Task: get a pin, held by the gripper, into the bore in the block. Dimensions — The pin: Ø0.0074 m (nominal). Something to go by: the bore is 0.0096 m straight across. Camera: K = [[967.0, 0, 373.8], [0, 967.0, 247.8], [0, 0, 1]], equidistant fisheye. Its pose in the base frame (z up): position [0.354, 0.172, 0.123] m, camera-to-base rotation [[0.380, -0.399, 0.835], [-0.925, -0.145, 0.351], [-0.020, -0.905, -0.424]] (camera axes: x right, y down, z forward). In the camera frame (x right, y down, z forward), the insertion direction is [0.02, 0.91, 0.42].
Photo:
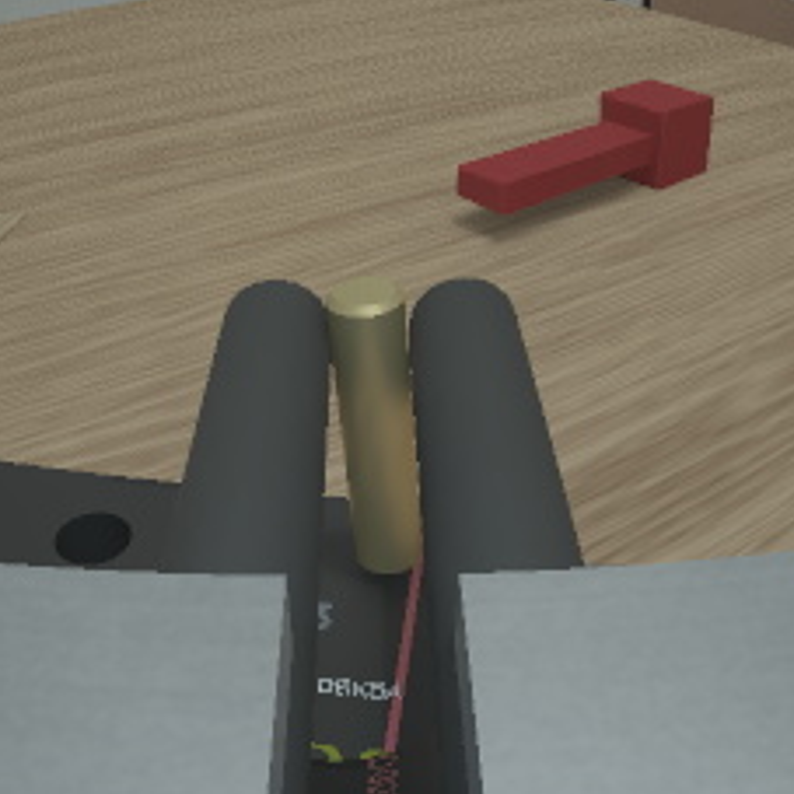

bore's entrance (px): (93,538)
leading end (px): (390,555)
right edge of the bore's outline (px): (132,534)
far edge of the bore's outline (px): (94,512)
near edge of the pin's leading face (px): (396,573)
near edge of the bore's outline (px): (92,564)
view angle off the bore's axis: 50°
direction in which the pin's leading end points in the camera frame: [0.08, 0.90, 0.42]
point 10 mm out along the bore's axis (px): (77,473)
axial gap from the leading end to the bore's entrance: 1.5 mm
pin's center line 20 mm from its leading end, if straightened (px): (387,410)
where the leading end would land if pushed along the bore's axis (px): (390,565)
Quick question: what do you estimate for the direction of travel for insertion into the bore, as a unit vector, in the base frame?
[0.00, 0.00, -1.00]
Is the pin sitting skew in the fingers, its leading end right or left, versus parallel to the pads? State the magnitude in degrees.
4° right
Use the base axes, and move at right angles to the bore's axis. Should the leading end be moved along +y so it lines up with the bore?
yes
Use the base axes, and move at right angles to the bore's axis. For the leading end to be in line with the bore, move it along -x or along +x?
-x
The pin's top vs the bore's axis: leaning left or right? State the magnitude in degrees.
3° left
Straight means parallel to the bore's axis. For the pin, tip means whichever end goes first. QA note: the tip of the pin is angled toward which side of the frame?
Right
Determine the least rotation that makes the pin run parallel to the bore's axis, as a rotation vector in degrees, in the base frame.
[3, 1, 0]
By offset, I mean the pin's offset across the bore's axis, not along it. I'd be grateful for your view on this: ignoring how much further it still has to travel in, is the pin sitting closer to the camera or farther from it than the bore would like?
closer
